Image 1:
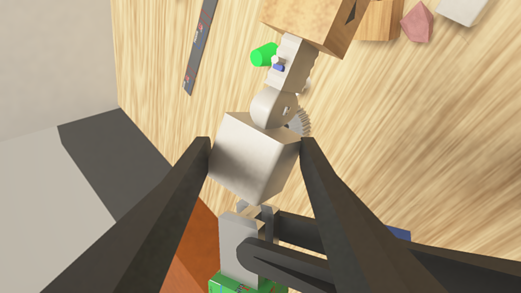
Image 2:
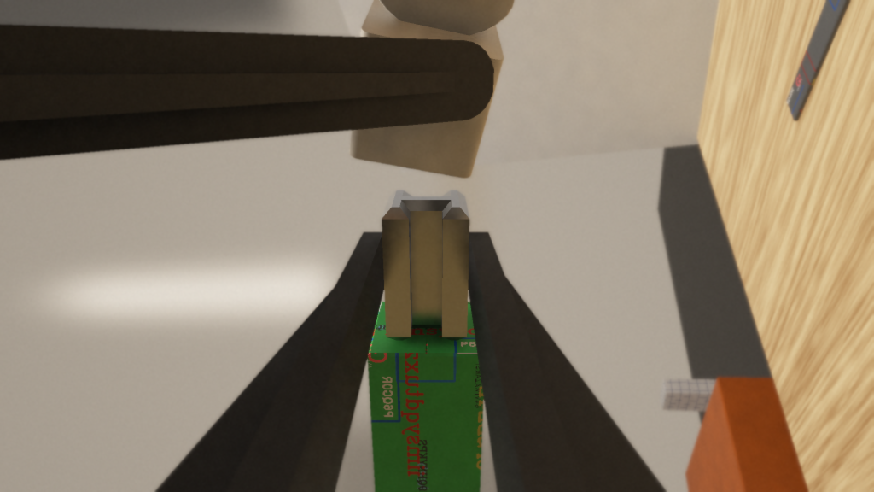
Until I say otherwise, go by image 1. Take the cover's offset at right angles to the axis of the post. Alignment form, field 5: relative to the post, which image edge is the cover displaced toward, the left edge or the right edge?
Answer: Left edge

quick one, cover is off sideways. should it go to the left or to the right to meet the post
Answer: to the right

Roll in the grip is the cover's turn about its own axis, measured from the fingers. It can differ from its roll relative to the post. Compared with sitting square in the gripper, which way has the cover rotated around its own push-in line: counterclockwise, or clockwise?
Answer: It has rotated clockwise, by 28 degrees.

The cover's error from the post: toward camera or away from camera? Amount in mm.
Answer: Toward camera, 1.9 mm.

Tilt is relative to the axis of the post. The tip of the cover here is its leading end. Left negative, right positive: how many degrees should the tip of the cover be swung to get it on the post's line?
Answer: 22°

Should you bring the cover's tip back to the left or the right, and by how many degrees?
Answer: The right, 22°

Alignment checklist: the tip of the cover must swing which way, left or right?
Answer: right
